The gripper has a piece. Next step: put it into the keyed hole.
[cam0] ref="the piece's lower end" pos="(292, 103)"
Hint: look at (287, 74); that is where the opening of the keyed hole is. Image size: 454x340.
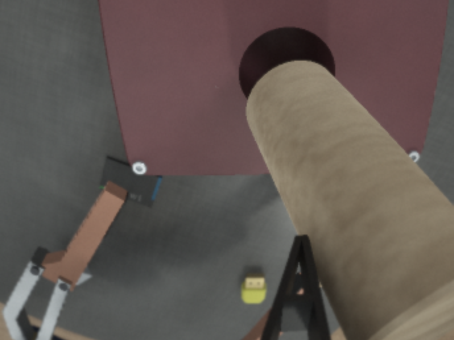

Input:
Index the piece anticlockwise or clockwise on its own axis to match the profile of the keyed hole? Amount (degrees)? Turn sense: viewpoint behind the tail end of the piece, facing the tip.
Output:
0 degrees
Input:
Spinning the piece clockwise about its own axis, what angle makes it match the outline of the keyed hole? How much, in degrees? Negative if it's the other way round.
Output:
0
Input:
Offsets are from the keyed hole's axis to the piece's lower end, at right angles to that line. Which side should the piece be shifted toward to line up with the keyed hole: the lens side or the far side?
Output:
the lens side
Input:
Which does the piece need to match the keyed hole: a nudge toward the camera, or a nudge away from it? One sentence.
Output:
It needs a nudge toward the camera.
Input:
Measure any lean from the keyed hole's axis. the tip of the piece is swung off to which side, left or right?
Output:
left
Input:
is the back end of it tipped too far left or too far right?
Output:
right
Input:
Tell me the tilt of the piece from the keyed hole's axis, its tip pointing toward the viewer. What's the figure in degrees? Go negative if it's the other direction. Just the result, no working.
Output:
8
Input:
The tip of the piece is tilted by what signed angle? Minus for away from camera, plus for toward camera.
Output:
+8°
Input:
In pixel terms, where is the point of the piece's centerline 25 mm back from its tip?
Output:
(322, 148)
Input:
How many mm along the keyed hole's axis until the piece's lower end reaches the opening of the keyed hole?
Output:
11 mm
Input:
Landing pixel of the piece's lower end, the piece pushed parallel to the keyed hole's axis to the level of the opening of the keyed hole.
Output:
(288, 90)
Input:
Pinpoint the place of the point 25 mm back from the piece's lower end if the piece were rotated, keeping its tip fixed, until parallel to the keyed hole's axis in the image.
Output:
(303, 145)
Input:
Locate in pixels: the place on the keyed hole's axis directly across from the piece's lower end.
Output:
(291, 86)
